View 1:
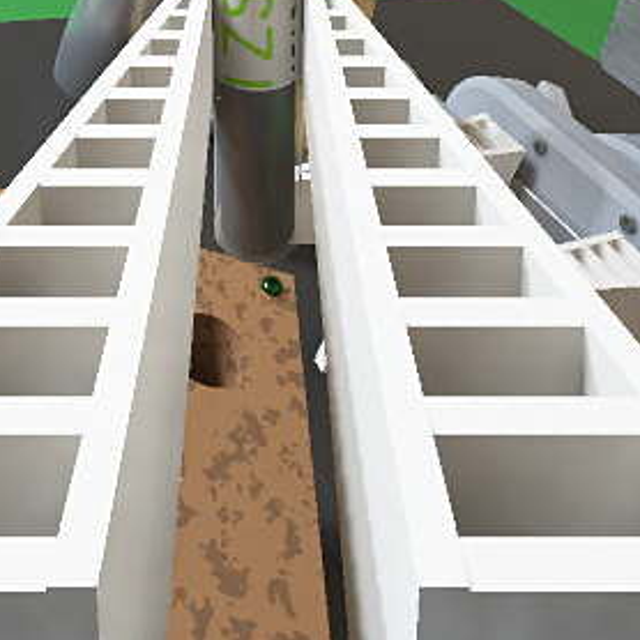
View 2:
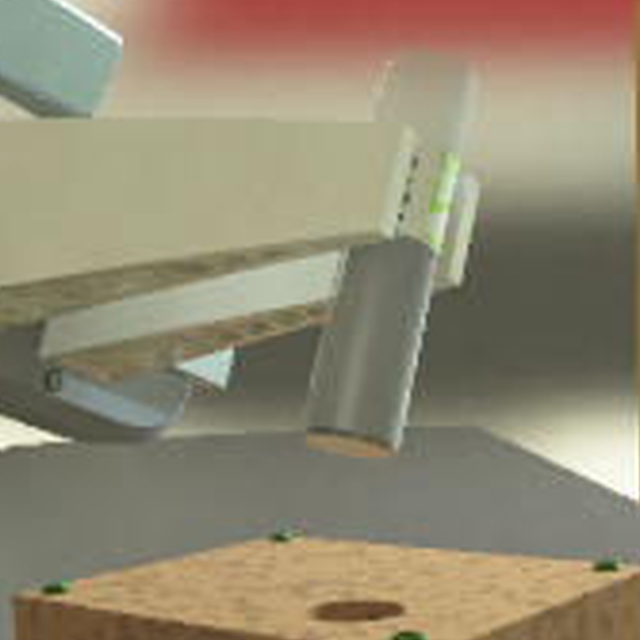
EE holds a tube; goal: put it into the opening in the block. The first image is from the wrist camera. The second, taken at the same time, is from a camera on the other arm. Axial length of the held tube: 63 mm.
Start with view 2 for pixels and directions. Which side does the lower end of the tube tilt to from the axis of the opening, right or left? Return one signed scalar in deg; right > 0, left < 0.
-13
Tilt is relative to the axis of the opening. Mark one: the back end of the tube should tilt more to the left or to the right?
left
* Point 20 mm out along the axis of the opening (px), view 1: [247, 257]
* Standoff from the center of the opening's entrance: 24.6 mm
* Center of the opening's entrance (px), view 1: [208, 348]
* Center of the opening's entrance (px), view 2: [355, 611]
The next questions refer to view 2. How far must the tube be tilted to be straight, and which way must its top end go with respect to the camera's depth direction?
16 degrees, top end toward the camera
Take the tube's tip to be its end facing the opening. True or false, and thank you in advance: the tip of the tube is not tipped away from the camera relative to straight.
True
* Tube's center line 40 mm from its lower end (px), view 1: [257, 20]
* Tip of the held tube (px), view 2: [348, 447]
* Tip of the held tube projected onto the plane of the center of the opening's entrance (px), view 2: [354, 611]
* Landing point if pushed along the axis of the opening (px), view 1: [209, 349]
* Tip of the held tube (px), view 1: [257, 236]
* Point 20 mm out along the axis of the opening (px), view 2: [350, 478]
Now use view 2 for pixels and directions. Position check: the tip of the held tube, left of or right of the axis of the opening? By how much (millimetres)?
Left, 0.2 mm
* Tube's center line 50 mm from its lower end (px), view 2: [414, 144]
